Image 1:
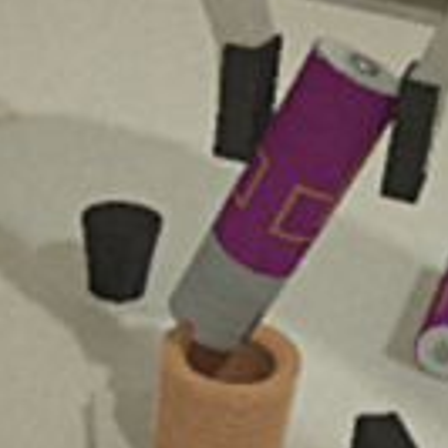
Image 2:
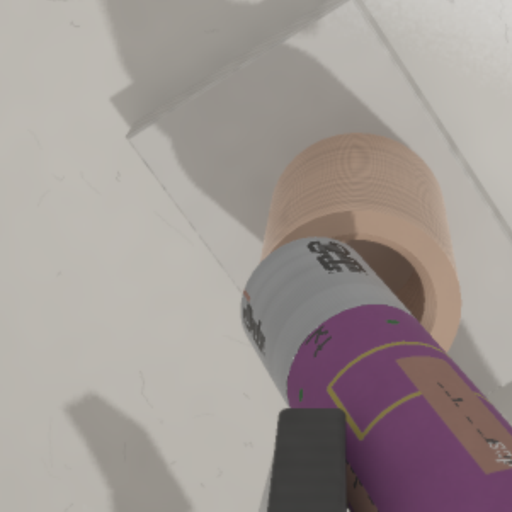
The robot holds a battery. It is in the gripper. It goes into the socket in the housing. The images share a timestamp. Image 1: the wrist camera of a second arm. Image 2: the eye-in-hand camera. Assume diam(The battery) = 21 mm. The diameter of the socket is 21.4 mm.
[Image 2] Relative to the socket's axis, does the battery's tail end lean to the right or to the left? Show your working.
Leading end at (306, 299)
50 mm back along its center line: (445, 490)
If it were straight, that would be at (287, 505)
The difference has a component of 158.1 px to the right
At about 8.9 px/mm, that's 158.1 / 8.9 = 17.8 mm
Its tail end leans asin(17.8 / 50) = 21° that way, so its leading end points to the left
=> Right
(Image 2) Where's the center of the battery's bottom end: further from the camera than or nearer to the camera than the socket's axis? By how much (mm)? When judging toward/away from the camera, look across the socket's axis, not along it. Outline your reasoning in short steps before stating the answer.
Image 2: leading end at (306, 299), socket at (357, 306)
Image 1: leading end at (208, 318), socket at (231, 352)
Let g be the gap along the axis, d the offset away from image 2's camera, and s the offset to the right in image 2
s ≈ -7.9 mm
In image 2 it looks -1.0 mm out along the axis: 0.46 g + 0.89 d + 0.04 s = -1.0
In image 1 it looks 7.0 mm out along the axis: 0.83 g - 0.53 d - 0.17 s = 7.0
Solving: g = 4.8 mm, d = -3.2 mm
=> 3.2 mm nearer
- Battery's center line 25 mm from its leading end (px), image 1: (258, 238)
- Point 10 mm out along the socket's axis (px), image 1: (237, 315)
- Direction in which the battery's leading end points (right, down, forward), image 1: [-0.36, 0.76, 0.55]
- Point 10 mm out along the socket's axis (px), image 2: (357, 338)
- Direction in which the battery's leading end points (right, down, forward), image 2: [-0.36, -0.30, 0.89]
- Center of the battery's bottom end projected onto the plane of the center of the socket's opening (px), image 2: (307, 285)
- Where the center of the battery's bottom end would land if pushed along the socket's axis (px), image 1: (206, 335)
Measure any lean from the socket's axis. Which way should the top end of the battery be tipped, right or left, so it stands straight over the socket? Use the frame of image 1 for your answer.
It should be tipped left.
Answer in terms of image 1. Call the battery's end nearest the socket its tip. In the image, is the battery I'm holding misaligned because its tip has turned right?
No
